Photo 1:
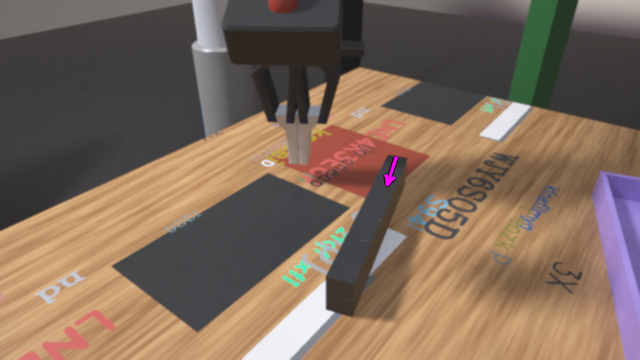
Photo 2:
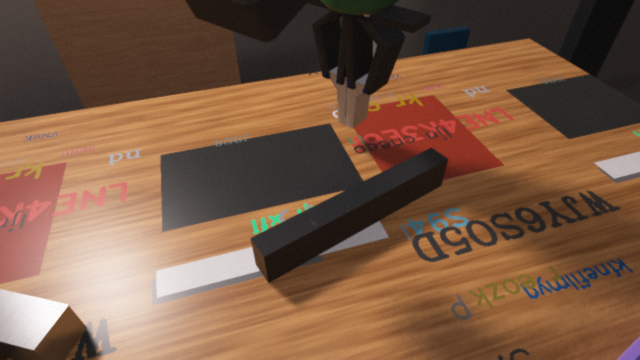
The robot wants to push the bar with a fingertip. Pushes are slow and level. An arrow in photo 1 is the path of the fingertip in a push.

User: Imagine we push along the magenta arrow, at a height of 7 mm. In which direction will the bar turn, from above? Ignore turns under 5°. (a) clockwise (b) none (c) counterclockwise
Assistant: b
